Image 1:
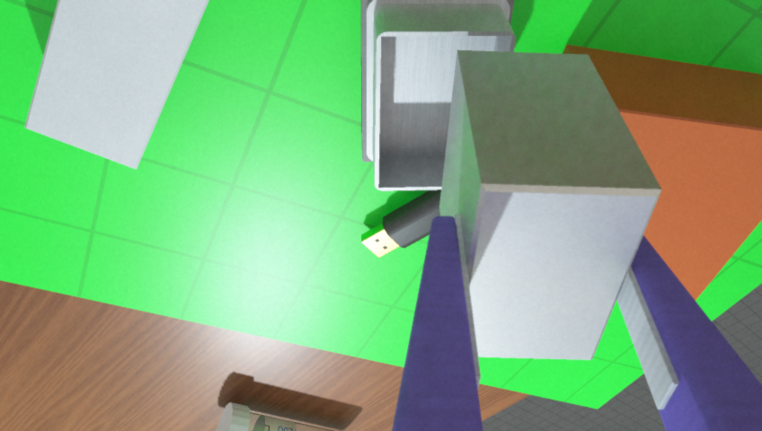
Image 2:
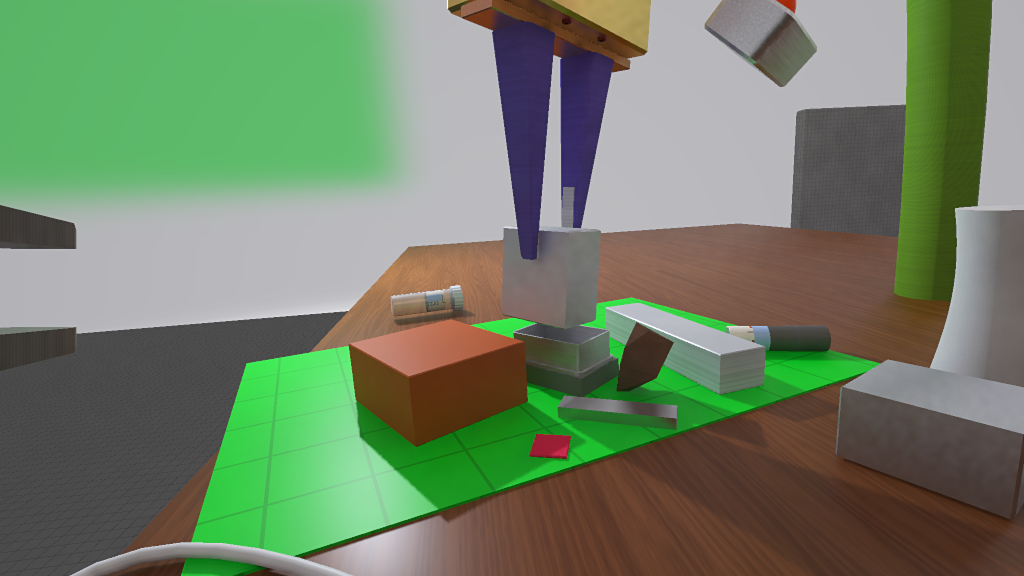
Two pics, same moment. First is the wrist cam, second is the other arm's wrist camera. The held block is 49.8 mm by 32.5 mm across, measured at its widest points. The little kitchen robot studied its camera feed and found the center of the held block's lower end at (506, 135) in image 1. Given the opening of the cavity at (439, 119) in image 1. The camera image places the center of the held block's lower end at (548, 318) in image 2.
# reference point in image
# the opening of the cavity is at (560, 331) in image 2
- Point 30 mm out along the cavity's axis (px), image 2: (558, 286)
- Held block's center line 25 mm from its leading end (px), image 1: (520, 191)

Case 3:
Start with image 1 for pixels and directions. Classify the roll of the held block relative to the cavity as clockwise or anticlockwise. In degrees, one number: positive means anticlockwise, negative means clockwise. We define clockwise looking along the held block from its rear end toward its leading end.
-1
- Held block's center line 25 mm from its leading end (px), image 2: (549, 278)

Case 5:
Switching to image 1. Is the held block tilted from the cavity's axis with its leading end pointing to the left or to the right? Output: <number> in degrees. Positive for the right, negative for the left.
3

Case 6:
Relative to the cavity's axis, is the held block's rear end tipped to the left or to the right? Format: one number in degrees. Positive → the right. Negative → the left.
-3
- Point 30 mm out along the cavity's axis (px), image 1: (453, 185)

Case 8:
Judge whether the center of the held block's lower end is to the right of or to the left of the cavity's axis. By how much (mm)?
16.8 mm right

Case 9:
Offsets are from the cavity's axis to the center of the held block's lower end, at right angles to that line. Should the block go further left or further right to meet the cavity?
left
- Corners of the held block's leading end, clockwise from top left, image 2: (503, 315), (534, 308), (593, 321), (564, 329)

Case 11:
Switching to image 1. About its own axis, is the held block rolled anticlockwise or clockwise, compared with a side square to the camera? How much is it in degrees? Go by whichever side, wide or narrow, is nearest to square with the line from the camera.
21° clockwise
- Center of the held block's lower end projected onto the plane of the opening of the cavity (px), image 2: (548, 338)

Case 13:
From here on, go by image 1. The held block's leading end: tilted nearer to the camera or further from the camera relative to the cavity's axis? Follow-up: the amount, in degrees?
4° further

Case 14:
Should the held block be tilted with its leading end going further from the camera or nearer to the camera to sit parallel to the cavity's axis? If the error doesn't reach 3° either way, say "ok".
Nearer
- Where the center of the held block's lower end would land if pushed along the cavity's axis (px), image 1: (497, 108)

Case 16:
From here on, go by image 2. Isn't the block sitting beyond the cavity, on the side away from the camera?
No

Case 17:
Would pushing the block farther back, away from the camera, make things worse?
No

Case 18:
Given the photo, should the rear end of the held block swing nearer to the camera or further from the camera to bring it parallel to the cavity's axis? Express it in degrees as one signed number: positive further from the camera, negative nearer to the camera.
-1
